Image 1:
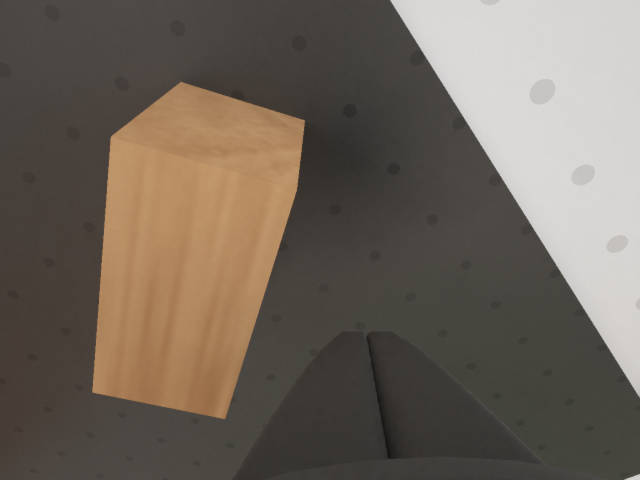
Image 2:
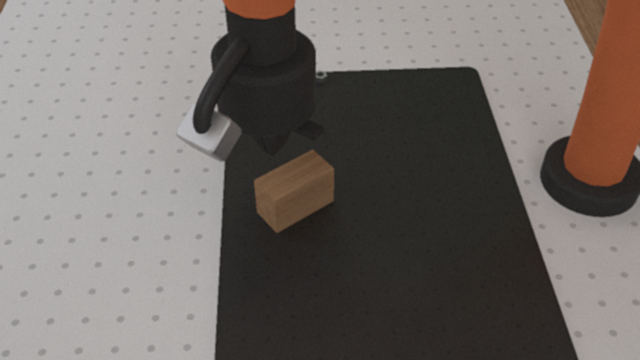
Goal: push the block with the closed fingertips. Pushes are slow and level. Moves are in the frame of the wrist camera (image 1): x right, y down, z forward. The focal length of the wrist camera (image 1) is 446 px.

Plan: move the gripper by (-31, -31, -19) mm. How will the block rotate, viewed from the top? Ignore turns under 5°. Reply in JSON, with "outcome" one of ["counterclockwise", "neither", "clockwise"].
{"outcome": "counterclockwise"}

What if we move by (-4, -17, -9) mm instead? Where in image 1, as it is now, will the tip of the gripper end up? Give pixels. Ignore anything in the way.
(352, 271)
